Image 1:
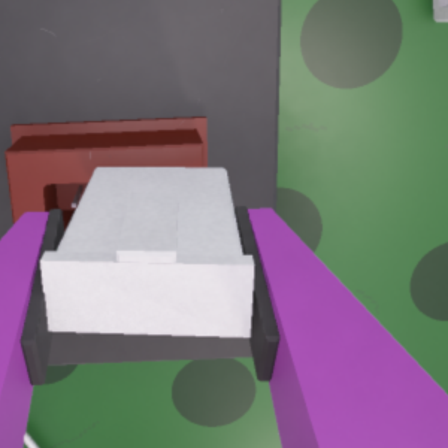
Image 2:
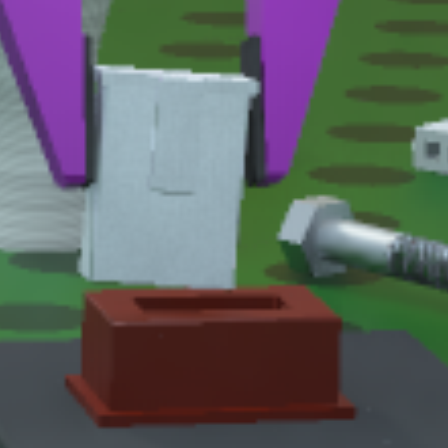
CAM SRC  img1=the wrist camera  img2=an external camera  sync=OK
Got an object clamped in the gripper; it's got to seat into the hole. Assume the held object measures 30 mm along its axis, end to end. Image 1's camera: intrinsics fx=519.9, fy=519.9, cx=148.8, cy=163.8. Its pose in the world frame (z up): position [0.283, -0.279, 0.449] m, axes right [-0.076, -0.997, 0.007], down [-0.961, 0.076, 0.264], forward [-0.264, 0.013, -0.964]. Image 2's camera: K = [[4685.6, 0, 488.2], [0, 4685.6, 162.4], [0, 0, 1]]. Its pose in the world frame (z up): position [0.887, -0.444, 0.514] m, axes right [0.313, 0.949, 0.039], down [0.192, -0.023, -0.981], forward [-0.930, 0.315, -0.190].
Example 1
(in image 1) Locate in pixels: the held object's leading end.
[160, 191]
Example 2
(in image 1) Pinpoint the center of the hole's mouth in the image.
[107, 207]
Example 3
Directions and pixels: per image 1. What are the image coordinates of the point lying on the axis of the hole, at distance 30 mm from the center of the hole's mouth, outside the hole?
[89, 296]
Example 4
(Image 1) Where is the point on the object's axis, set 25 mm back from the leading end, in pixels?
[149, 275]
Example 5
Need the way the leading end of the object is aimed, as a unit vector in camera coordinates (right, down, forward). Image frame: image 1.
[0.07, -0.34, 0.94]
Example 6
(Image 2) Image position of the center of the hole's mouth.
[211, 303]
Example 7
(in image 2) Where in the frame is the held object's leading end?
[156, 282]
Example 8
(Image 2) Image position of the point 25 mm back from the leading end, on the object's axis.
[171, 107]
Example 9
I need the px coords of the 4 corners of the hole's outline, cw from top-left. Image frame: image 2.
[131, 297], [277, 294], [292, 308], [144, 312]
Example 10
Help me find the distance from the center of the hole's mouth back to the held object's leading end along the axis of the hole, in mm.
4.1 mm
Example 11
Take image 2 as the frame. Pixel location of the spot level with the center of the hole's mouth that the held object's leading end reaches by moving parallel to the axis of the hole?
[155, 310]
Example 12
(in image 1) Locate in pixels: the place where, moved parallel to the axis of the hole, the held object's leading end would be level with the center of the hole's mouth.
[159, 183]
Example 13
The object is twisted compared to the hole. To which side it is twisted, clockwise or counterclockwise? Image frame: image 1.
Clockwise
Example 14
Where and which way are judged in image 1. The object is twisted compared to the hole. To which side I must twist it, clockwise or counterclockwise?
Counterclockwise
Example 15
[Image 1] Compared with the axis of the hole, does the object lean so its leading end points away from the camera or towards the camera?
Towards
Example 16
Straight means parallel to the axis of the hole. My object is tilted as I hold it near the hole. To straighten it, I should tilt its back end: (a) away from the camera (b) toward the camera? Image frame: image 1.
b
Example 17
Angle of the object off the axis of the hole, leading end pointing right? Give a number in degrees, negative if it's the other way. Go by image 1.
4
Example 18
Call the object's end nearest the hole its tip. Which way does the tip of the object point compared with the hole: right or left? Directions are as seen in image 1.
Right
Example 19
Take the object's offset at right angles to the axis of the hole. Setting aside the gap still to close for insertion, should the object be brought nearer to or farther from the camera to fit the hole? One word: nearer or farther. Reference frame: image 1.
farther
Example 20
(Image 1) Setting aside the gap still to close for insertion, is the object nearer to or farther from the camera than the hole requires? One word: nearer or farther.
nearer
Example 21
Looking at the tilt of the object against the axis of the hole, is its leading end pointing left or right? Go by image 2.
Left
